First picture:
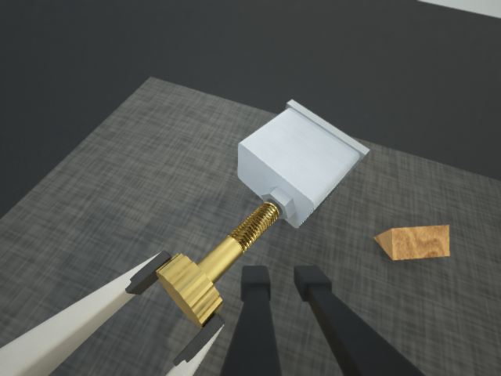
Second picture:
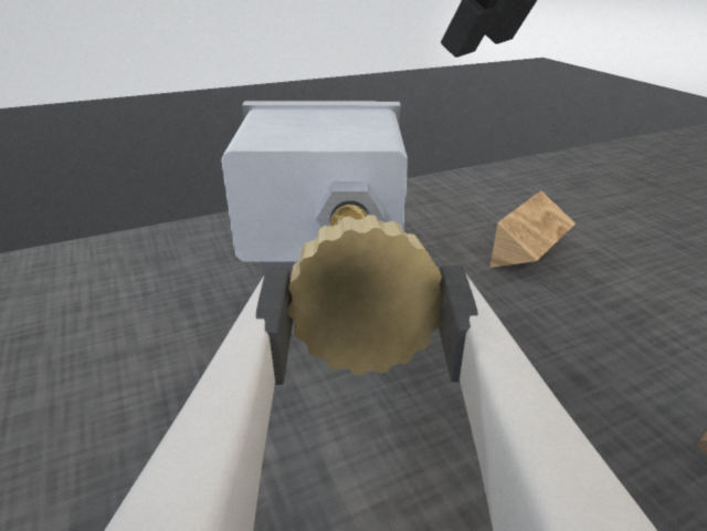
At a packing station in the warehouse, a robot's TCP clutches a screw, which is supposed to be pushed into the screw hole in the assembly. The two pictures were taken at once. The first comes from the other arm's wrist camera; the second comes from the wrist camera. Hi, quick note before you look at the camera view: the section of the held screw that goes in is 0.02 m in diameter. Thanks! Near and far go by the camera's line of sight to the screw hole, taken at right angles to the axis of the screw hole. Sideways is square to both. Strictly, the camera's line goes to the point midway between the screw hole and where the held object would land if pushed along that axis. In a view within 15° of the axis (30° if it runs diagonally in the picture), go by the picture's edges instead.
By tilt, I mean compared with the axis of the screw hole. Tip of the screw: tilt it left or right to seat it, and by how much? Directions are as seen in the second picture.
Right by 3°

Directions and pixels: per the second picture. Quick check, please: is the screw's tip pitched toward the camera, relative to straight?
No

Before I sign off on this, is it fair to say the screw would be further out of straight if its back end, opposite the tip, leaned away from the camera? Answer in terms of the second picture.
No
